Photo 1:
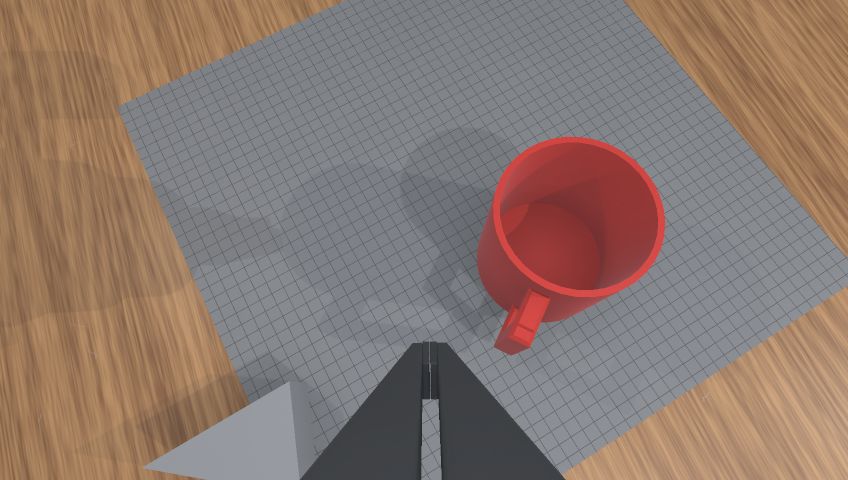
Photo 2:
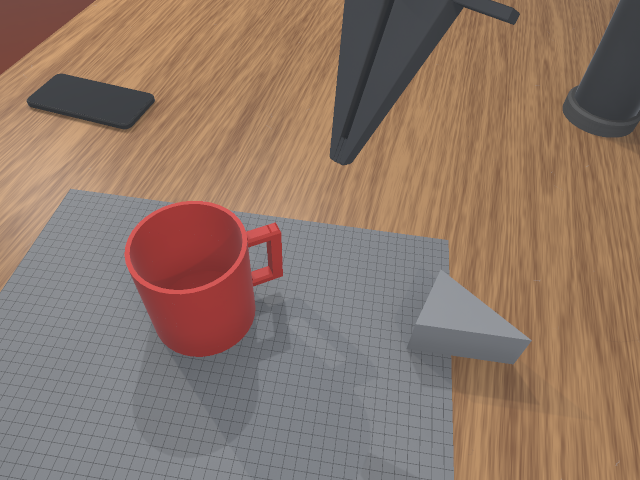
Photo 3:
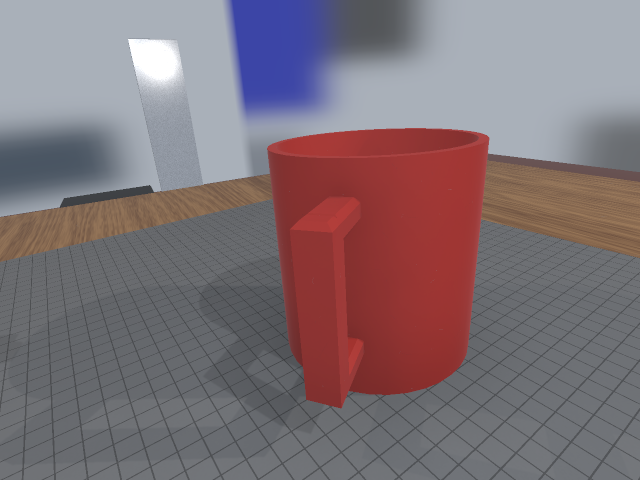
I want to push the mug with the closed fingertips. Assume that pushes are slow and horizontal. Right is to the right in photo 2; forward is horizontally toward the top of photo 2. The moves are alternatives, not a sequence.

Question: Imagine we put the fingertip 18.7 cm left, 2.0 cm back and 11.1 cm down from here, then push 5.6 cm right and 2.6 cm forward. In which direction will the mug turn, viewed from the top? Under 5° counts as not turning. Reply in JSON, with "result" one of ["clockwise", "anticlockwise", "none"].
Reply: {"result": "clockwise"}

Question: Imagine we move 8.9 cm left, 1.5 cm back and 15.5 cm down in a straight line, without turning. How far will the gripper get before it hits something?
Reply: About 11.0 cm

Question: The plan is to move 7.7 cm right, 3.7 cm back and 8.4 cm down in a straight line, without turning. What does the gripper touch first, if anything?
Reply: Nothing
